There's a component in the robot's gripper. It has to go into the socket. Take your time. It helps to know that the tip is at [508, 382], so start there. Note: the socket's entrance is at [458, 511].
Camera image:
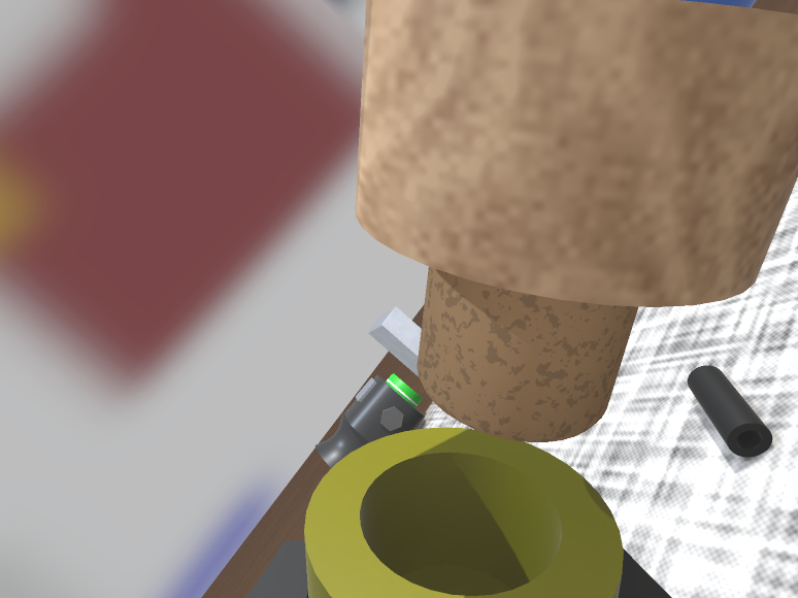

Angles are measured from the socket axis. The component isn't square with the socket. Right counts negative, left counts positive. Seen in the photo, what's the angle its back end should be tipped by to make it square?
6°

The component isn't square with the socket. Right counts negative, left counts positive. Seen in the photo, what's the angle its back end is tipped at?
-6°

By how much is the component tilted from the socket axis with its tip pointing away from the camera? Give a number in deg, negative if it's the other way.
6

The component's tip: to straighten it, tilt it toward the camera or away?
Toward, by 6°.

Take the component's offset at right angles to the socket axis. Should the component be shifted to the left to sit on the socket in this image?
Yes

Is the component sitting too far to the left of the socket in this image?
No

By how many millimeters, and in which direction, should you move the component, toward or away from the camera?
5 mm toward the camera

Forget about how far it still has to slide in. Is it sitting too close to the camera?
No

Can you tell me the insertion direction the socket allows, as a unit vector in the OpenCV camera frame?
[0.00, 0.95, 0.30]

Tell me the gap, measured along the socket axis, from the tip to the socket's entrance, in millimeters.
11 mm

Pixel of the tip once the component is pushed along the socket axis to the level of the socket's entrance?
[501, 482]

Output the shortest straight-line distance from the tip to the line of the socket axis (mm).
6 mm

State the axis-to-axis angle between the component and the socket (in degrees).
9°
